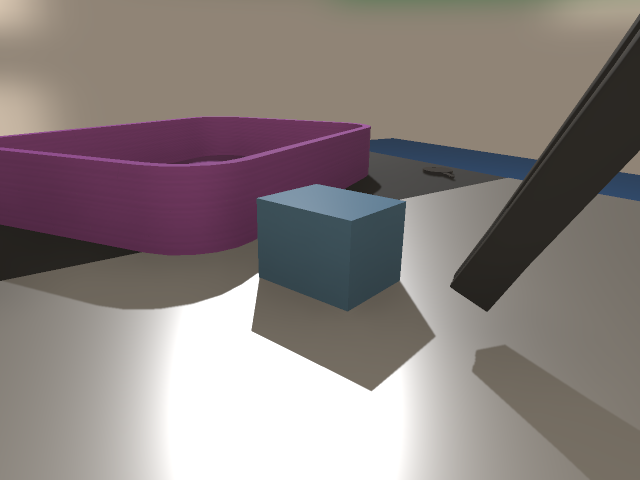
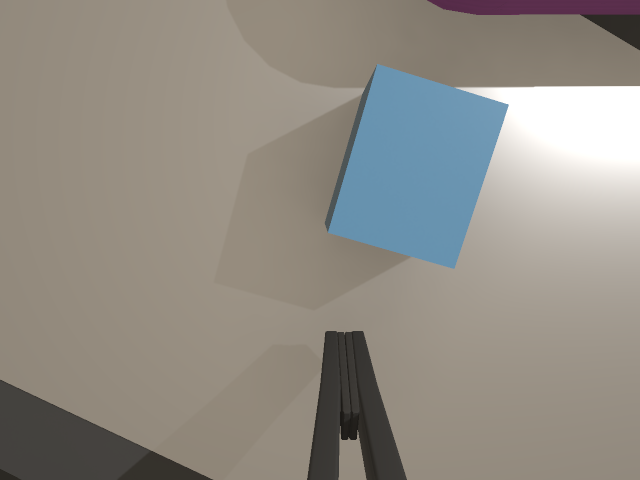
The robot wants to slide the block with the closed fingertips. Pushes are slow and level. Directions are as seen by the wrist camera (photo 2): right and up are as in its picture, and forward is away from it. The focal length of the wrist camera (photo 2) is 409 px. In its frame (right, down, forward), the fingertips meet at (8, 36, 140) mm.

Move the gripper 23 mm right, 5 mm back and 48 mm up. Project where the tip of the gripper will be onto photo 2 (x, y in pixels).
(415, 205)

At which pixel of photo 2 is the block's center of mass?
(403, 172)

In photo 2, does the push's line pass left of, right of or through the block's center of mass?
Right of it

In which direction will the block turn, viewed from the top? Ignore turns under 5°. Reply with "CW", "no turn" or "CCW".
CCW

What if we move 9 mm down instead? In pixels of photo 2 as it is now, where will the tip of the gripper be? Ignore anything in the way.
(344, 371)

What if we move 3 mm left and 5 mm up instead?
(334, 330)

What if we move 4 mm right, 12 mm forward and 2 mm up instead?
(351, 333)
